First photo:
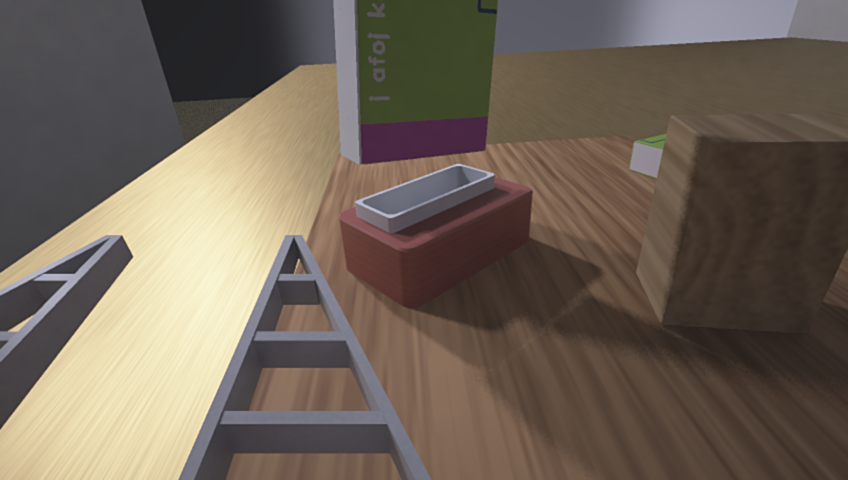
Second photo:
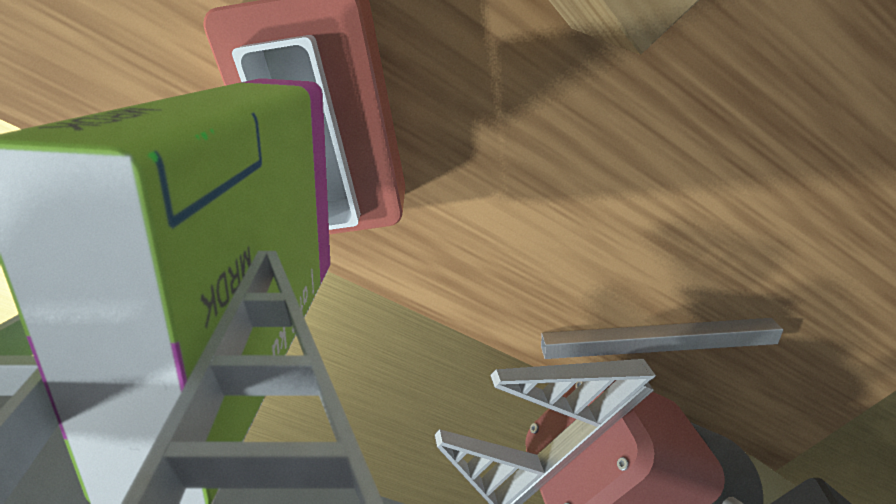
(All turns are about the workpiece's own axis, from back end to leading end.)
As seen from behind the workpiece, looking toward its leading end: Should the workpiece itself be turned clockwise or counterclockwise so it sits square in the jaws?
Counterclockwise

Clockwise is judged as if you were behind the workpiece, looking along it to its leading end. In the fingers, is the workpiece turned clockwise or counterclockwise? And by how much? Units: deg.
3.3 degrees clockwise

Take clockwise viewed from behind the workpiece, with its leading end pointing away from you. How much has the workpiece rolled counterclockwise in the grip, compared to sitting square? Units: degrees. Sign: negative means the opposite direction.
-3.3

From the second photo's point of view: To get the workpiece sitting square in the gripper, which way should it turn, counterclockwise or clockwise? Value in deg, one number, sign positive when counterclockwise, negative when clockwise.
+3.3
